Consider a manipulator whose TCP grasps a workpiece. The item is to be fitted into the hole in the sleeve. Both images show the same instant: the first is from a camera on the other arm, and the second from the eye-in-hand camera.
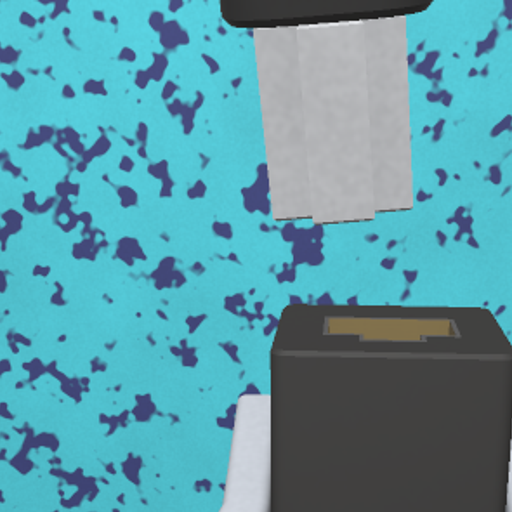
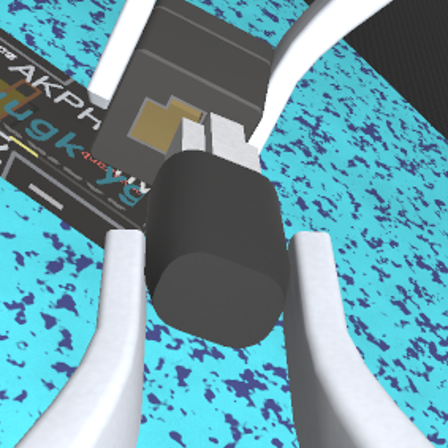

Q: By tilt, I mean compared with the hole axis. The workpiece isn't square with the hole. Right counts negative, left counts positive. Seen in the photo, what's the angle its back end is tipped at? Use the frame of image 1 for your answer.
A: 5.0°
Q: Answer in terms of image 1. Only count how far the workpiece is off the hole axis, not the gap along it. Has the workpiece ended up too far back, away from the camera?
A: No
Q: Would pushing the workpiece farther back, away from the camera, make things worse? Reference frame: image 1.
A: No
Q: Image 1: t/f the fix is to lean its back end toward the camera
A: false
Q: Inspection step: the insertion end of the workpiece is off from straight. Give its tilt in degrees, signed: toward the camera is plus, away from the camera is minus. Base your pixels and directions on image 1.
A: -8.8°
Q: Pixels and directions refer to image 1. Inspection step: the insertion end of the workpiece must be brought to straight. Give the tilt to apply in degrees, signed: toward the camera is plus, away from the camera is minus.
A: 8.8°
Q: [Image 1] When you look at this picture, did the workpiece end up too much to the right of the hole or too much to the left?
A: left
